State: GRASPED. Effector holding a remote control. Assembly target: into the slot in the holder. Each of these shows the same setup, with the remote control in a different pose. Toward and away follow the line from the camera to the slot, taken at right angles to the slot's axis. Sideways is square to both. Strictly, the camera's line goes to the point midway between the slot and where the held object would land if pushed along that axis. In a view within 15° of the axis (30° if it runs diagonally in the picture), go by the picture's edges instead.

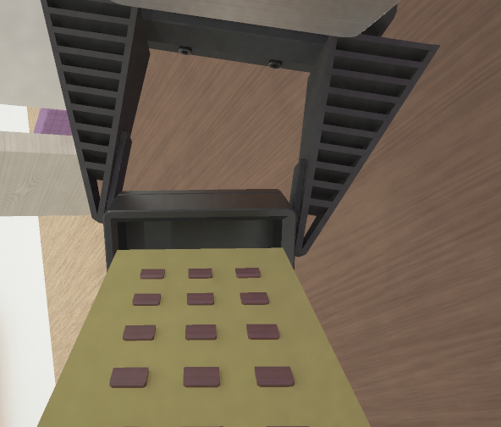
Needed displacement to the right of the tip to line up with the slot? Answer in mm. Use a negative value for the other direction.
0
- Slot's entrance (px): (200, 262)
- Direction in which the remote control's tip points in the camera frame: [0.02, -0.28, 0.96]

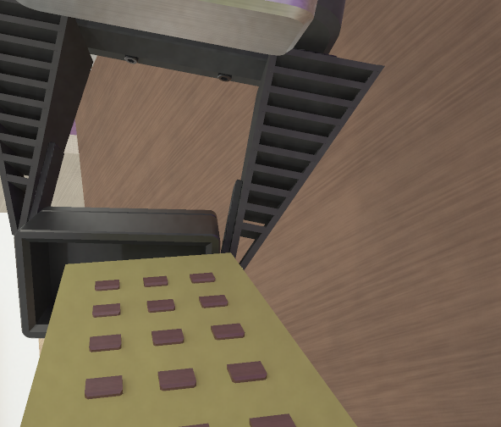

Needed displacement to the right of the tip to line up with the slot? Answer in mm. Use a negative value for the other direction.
-8
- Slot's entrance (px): (117, 288)
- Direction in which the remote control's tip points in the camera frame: [-0.15, -0.24, 0.96]

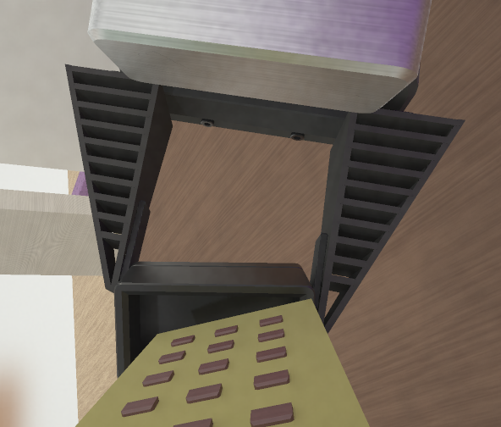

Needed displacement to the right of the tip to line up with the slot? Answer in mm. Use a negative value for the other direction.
-8
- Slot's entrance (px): (212, 340)
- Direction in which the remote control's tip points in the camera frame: [0.17, -0.01, 0.99]

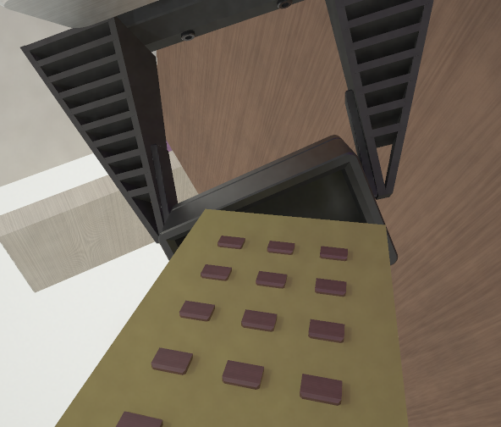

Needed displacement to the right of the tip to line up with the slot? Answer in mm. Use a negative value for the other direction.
-3
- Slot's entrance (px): (274, 248)
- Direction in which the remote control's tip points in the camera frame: [0.30, -0.40, 0.86]

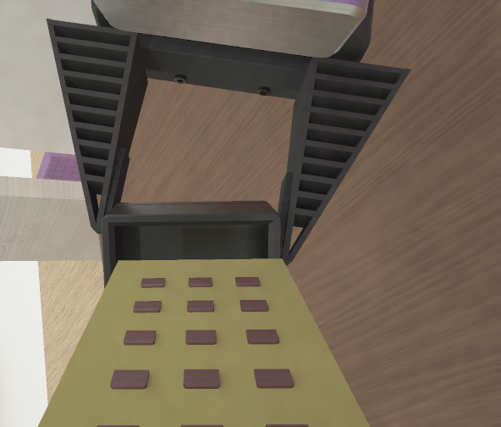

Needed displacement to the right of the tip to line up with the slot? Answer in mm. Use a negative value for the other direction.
-2
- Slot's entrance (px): (191, 265)
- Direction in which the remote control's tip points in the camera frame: [0.02, -0.23, 0.97]

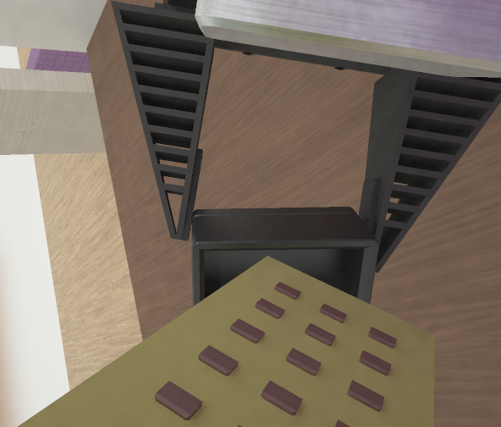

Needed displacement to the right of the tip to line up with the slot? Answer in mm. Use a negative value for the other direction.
-9
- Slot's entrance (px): (282, 287)
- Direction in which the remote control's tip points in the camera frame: [0.46, -0.14, 0.88]

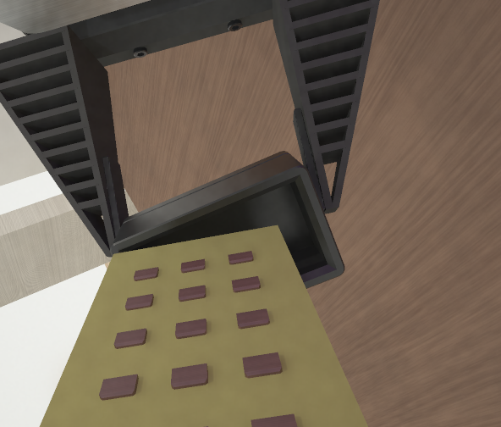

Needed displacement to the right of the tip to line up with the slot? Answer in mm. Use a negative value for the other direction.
7
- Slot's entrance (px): (227, 260)
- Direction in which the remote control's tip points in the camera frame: [0.02, -0.31, 0.95]
